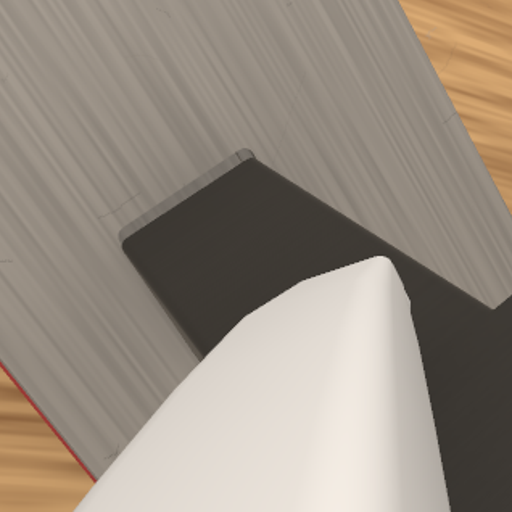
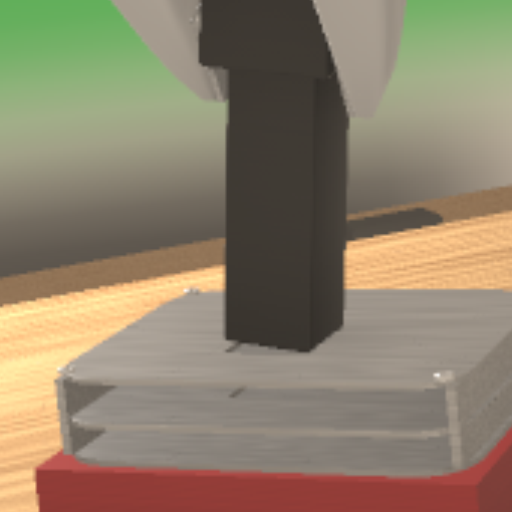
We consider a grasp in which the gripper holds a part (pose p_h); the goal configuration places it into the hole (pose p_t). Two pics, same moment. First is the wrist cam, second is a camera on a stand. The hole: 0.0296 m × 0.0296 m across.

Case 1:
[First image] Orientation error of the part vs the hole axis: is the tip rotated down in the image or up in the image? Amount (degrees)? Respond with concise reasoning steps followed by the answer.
Tip at [224, 255]
50 mm back along its center line: [336, 364]
If it were straight, that would be at [318, 326]
The difference has a component of 41.8 px down in the image
At about 6.72 px/mm, that's 41.8 / 6.72 = 6.2 mm
Its tail end leans asin(6.2 / 50) = 7° that way, so its tip points up in the image
Answer: Up, 7 degrees

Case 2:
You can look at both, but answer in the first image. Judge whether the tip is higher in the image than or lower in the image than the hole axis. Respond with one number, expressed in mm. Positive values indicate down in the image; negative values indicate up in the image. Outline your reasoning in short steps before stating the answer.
Tip at [224, 255], hole at [223, 249]
Gap along the axis ≈ 2.2 mm
Pushed straight in, it lands at [221, 253]
Its miss has a component of 4.2 px down in the image
Scale that way ≈ 5.05 px/mm
Offset = 4.2 / 5.05 = 0.8 mm
Answer: 0.8

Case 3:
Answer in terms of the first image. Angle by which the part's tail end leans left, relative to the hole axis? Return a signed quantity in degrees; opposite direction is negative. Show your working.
Tip at [224, 255]
50 mm back along its center line: [336, 364]
If it were straight, that would be at [318, 326]
The difference has a component of 18.9 px right
At about 6.54 px/mm, that's 18.9 / 6.54 = 2.9 mm
Its tail end leans asin(2.9 / 50) = 3° that way, so its tip points left
Answer: -3
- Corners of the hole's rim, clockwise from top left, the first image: [113, 233], [247, 144], [321, 262], [199, 354]
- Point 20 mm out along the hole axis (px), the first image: [254, 271]
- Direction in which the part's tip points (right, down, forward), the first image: [-0.53, -0.20, 0.83]
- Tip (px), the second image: [284, 333]
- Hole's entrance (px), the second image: [284, 339]
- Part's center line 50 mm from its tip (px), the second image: [287, 178]
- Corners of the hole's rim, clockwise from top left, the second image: [222, 352], [260, 325], [346, 326], [310, 354]
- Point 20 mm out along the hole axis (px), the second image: [278, 277]
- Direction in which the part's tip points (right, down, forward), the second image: [-0.03, 0.98, 0.20]
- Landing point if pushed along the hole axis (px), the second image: [285, 340]
